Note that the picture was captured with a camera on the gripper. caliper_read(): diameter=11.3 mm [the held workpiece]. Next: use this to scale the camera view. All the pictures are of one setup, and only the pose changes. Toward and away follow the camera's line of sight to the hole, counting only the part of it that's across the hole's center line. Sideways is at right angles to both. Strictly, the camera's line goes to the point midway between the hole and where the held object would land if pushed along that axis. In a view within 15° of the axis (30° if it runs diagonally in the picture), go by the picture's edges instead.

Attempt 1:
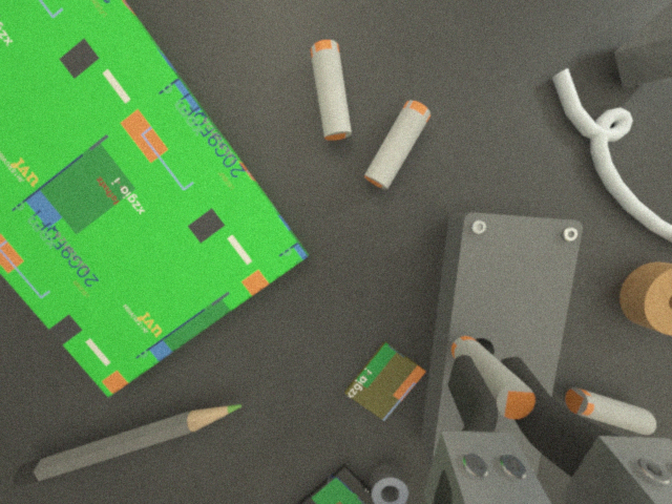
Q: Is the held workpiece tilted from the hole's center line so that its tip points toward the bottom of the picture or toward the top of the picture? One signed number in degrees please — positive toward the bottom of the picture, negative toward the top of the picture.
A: 0
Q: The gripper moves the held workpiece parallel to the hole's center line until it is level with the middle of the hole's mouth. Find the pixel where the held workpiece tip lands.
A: (463, 348)
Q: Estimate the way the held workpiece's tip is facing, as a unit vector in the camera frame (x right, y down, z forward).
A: [0.00, -0.13, 0.99]

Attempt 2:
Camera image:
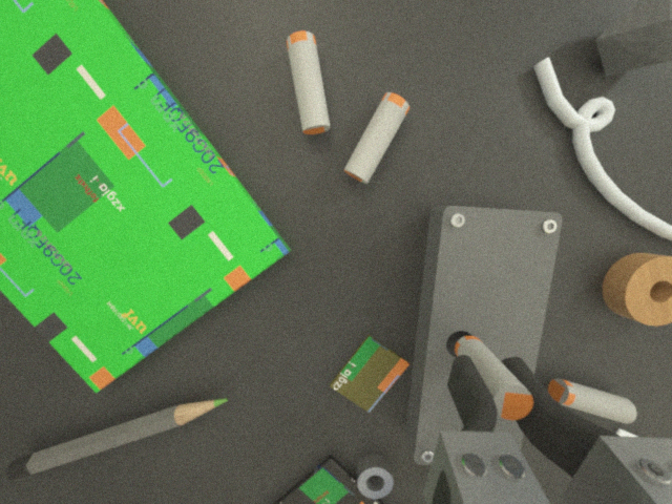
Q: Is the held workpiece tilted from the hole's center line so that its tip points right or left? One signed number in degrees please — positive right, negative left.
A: 3
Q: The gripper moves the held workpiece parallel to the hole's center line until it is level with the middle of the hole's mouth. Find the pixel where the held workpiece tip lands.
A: (466, 346)
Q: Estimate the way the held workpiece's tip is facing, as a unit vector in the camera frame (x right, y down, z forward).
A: [0.07, -0.15, 0.99]
